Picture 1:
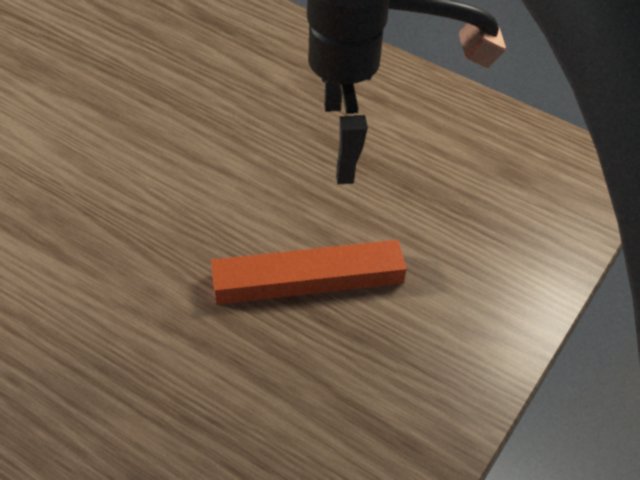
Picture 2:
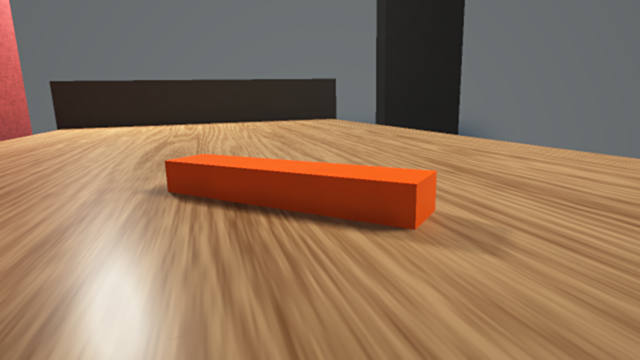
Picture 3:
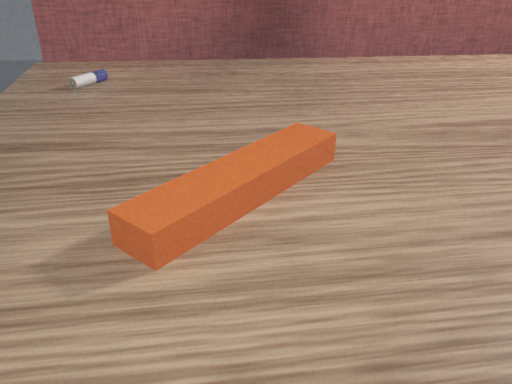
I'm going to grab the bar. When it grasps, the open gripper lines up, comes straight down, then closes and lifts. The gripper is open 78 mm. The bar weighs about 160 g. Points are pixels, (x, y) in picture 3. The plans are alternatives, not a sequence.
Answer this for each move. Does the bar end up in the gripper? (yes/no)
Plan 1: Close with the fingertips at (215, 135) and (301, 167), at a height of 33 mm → no
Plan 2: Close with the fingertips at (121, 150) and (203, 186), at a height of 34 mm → no
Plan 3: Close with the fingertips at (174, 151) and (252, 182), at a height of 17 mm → no
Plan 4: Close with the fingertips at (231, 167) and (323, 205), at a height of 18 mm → no
